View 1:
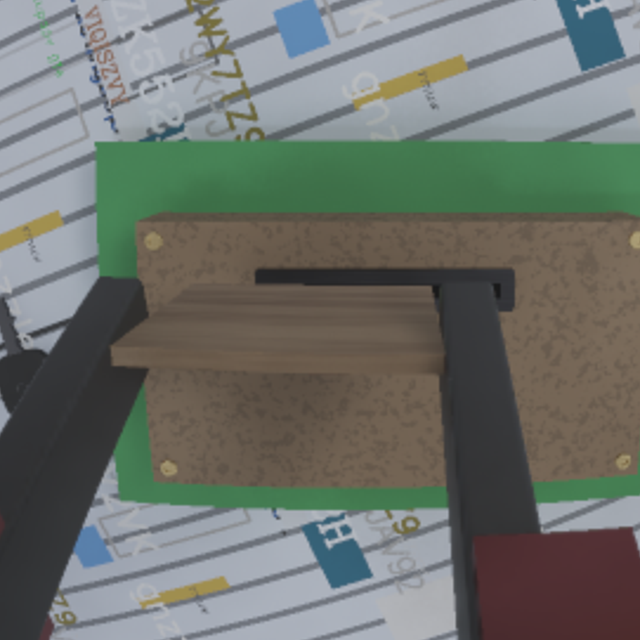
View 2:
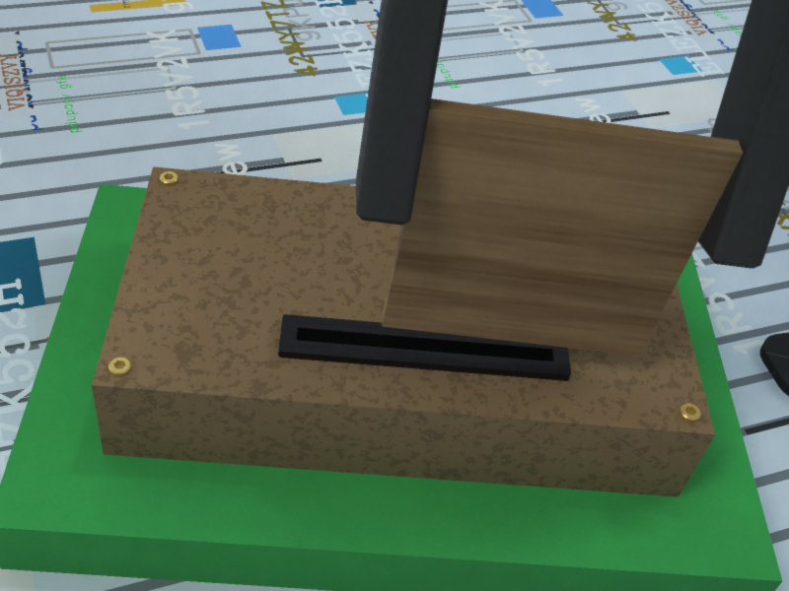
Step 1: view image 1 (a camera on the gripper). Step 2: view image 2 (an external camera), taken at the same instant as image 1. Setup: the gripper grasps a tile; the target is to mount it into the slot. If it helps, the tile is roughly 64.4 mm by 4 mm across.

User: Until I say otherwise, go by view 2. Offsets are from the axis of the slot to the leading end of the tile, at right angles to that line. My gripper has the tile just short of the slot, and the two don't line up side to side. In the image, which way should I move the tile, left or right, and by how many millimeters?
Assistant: Left, 19.9 mm
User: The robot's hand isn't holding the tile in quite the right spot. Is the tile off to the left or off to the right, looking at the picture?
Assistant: It's off to the right.
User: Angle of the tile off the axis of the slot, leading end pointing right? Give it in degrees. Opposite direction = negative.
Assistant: -2
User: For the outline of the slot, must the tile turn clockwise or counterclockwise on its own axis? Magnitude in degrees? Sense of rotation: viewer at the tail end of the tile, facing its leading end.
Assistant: 0°
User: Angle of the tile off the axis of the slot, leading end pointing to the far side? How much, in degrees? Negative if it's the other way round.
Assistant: -1
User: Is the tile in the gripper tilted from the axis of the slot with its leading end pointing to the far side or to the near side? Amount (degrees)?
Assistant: Near side, 1°
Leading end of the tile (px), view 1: (310, 292)
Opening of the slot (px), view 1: (385, 291)
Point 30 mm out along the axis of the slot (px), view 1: (388, 316)
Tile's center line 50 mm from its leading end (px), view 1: (283, 342)
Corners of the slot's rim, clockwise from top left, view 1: (268, 284), (500, 283), (500, 298), (269, 299)
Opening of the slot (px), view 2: (426, 344)
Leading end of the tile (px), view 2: (511, 335)
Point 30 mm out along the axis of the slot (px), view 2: (444, 259)
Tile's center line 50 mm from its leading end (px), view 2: (568, 179)
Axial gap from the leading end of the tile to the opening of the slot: 7.6 mm
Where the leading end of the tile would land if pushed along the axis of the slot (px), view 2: (506, 355)
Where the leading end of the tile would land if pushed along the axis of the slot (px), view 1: (312, 286)
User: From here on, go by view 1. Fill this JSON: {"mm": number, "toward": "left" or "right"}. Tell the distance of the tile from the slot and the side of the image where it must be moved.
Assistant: {"mm": 20.1, "toward": "right"}
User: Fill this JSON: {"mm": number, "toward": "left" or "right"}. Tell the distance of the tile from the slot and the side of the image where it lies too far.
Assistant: {"mm": 20.1, "toward": "left"}
